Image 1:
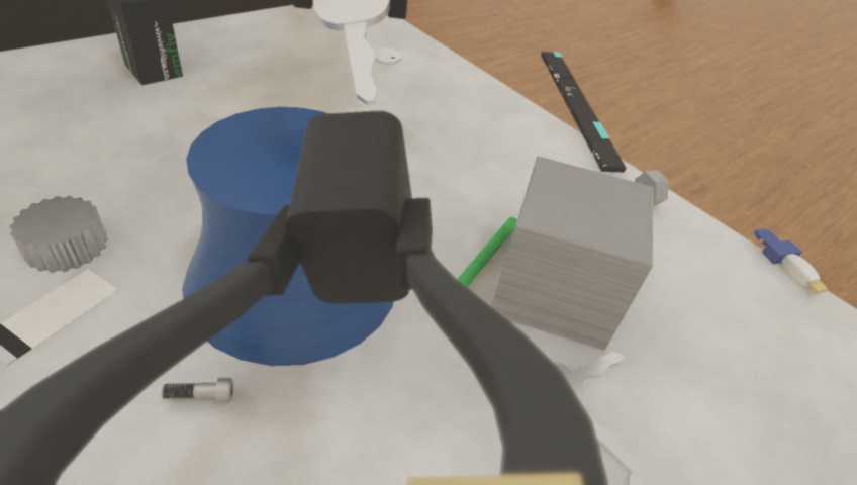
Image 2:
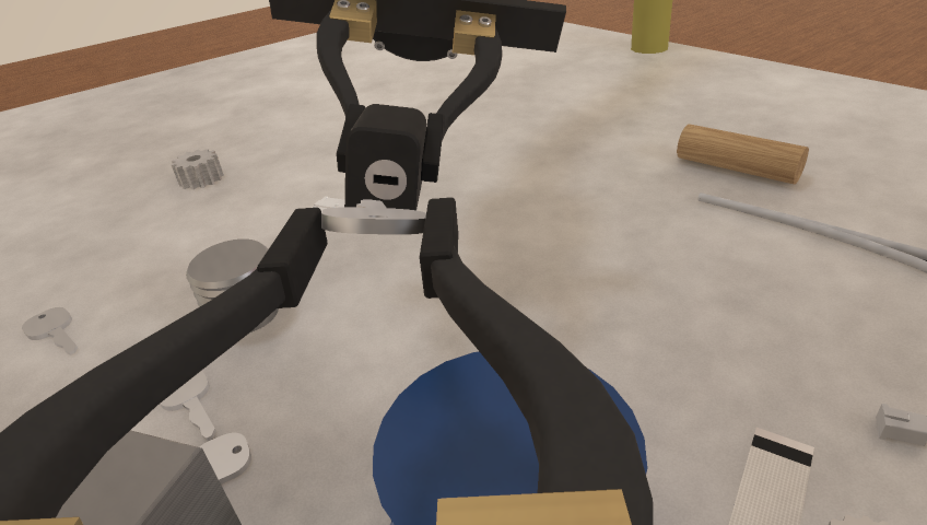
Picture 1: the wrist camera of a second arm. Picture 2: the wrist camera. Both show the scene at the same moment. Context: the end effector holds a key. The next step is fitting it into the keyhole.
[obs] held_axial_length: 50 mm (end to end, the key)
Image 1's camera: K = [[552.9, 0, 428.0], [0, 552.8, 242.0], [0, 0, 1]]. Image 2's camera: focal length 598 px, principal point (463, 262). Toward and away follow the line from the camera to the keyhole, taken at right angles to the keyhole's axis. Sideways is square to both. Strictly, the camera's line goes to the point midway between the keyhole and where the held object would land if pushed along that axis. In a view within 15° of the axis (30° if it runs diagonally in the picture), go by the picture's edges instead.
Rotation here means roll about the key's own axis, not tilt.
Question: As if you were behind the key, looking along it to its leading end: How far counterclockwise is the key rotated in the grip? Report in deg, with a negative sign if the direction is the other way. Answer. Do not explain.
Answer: -7

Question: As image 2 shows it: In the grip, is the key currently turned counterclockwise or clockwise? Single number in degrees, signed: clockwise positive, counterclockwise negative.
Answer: 7

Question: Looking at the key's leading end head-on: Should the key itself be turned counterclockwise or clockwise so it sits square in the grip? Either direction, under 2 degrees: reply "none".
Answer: Clockwise

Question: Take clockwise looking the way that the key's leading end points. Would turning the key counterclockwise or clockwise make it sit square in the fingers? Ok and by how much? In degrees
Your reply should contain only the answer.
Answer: 7 degrees counterclockwise
